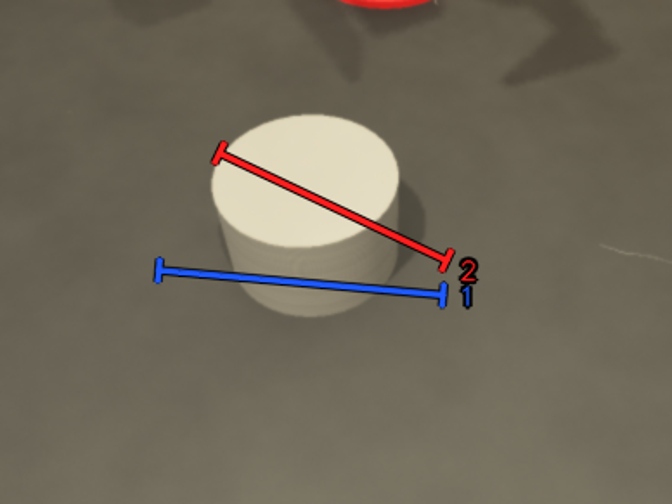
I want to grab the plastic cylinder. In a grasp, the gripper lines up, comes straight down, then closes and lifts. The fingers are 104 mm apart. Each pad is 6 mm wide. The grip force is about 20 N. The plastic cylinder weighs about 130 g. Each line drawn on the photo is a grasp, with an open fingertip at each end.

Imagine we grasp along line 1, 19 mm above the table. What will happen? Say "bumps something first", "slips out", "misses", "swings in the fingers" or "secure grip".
slips out
